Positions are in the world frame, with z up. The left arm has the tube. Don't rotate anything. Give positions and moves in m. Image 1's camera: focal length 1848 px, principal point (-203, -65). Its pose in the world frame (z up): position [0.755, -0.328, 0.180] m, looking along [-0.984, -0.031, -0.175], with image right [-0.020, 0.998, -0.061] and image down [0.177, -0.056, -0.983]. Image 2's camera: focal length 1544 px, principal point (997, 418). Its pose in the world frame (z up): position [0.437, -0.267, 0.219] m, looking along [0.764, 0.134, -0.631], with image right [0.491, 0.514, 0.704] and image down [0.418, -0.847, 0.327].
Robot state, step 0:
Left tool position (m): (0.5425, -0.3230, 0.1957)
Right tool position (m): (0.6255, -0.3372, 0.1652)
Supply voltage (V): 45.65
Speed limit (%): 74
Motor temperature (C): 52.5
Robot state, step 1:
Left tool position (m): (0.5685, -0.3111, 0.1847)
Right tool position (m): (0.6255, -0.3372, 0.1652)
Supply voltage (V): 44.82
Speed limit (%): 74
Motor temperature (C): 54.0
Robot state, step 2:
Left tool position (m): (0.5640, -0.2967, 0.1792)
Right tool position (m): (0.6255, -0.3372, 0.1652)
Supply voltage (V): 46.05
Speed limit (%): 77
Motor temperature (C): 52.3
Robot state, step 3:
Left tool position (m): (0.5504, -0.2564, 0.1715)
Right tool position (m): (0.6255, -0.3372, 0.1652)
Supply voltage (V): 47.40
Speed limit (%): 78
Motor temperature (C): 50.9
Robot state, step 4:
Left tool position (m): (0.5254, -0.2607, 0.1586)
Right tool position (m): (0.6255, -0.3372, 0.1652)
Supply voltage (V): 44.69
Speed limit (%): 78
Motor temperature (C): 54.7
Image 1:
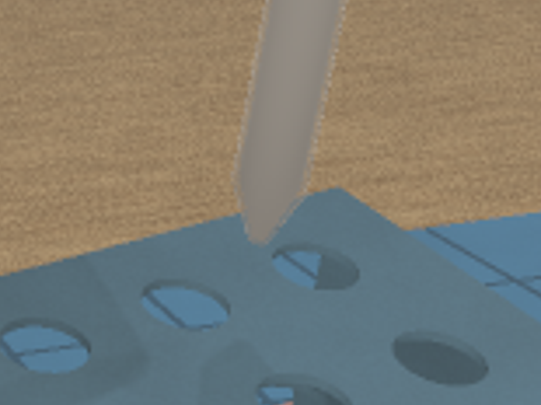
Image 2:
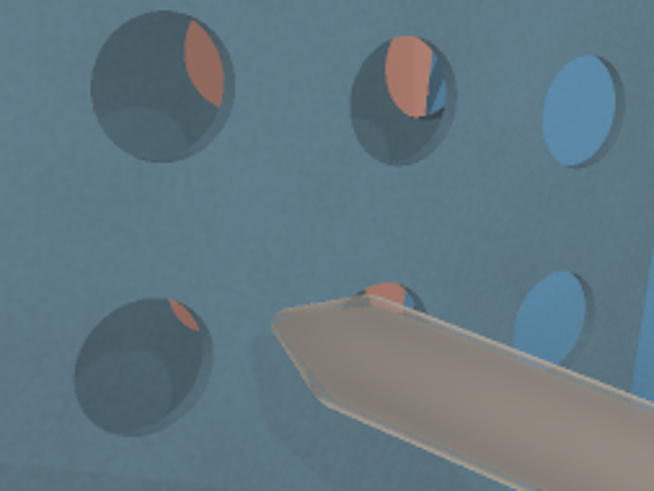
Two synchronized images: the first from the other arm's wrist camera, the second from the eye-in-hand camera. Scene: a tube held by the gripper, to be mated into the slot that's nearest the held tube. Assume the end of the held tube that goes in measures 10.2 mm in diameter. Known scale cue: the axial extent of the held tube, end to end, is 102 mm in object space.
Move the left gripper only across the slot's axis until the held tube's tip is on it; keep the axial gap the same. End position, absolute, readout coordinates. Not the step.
(0.5250, -0.2690, 0.1597)
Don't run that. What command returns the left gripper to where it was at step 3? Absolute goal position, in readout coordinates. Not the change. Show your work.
Now at (0.5254, -0.2607, 0.1586)
Move by (0.0250, 0.0043, 0.0129)
x: 0.5254 + 0.0250 = 0.5504
y: -0.2607 + 0.0043 = -0.2564
z: 0.1586 + 0.0129 = 0.1715
Answer: (0.5504, -0.2564, 0.1715)
